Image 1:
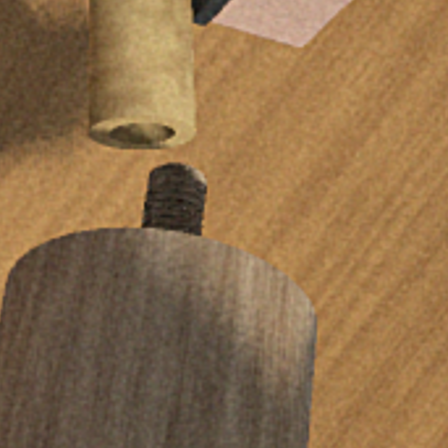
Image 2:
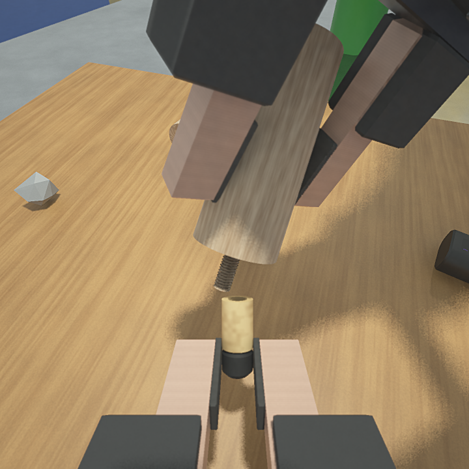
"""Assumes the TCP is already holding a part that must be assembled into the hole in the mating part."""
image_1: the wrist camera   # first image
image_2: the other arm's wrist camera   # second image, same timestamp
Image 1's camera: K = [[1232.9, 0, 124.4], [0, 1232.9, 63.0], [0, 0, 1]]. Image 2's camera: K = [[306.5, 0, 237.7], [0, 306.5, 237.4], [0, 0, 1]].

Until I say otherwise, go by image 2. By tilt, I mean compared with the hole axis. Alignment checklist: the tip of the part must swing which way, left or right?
right
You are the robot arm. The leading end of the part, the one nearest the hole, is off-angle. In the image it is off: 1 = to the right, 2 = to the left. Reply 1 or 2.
2
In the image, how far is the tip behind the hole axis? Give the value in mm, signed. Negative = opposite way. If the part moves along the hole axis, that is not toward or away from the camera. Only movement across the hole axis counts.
1.4
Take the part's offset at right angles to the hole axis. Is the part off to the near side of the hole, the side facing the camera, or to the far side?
far
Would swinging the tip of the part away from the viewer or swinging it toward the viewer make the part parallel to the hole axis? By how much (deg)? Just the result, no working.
10° toward
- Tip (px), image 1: [178, 178]
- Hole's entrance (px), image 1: [142, 133]
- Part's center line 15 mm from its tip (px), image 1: [159, 312]
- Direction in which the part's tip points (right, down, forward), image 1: [0.14, -0.76, 0.64]
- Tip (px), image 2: [221, 288]
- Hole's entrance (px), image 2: [237, 298]
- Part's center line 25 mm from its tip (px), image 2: [244, 218]
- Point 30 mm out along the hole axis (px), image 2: [237, 208]
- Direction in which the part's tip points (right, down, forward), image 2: [-0.30, 0.93, 0.19]
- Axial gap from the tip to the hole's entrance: 3.3 mm
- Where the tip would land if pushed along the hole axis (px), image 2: [221, 298]
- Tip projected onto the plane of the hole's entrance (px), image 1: [177, 146]
